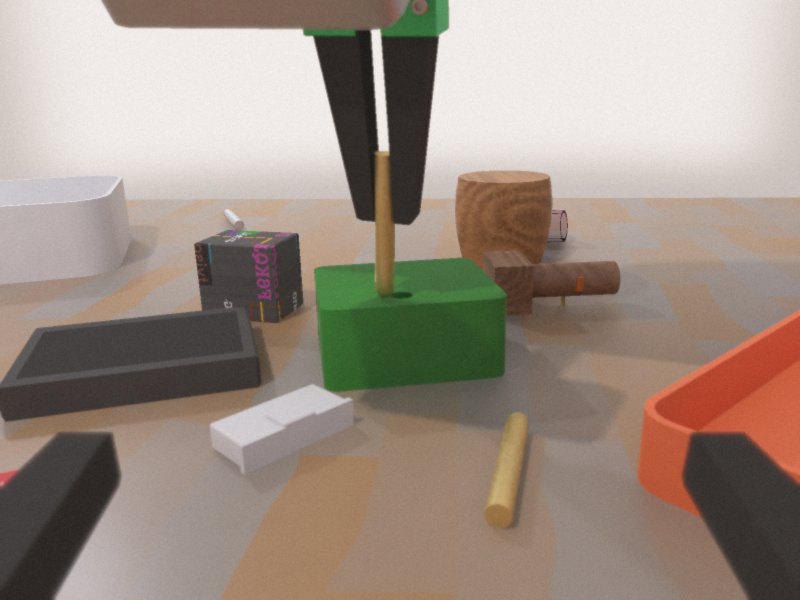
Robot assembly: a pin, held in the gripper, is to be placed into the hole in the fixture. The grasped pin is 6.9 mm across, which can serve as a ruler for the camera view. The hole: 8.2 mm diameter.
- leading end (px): (384, 296)
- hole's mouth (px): (401, 295)
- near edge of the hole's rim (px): (402, 298)
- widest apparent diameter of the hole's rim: 23 px
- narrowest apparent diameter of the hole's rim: 7 px
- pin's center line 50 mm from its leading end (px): (385, 158)
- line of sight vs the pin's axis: 65°
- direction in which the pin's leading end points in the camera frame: [-0.01, 0.90, 0.43]
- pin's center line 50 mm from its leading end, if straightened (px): (380, 155)

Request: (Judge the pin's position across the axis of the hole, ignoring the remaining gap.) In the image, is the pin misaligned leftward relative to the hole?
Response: Yes

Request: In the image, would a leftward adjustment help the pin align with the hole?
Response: No

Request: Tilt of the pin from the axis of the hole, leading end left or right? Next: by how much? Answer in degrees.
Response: left, 2°

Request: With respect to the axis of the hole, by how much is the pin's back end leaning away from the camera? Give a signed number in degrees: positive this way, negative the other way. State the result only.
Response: -7

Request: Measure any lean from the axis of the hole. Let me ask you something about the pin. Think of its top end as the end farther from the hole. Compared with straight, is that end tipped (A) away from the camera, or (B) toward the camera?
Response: B
